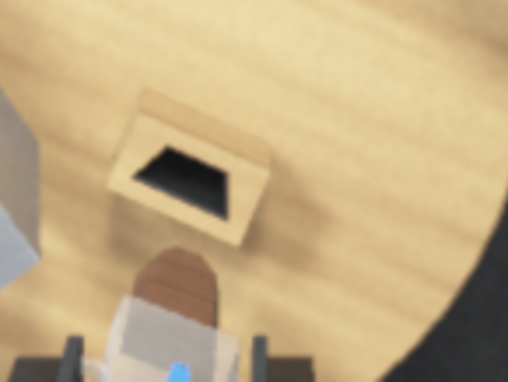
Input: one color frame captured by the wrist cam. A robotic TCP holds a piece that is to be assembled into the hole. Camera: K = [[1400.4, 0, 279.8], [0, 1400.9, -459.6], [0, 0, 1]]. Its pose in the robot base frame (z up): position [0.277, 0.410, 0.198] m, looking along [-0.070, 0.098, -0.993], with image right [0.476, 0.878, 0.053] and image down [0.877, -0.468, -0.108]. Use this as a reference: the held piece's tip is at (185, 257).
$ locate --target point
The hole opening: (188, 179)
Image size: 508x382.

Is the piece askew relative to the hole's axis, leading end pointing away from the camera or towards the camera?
towards
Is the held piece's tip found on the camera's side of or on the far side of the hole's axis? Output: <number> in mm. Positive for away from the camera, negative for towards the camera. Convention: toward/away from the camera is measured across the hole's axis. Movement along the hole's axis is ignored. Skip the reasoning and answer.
7.4
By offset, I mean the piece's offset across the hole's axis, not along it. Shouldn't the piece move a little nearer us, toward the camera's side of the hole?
Yes
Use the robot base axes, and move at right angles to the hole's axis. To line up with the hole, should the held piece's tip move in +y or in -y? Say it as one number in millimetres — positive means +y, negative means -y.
3.7
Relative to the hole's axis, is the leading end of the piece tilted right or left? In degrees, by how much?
right, 2.9°
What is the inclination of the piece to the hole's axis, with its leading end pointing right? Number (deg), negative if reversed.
2.9
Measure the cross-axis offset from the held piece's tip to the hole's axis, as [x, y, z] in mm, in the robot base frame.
[-6.3, 3.7, 0.0]
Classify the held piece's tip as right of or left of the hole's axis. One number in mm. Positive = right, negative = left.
-0.1
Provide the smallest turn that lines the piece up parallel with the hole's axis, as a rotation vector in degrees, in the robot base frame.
[-6, -4, 0]
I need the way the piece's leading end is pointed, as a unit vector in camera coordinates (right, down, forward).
[0.00, 0.00, 1.00]
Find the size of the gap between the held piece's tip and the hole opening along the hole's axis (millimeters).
1.6 mm
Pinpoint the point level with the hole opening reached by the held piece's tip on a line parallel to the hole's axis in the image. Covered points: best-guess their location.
(185, 251)
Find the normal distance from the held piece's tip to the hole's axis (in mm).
7.4 mm
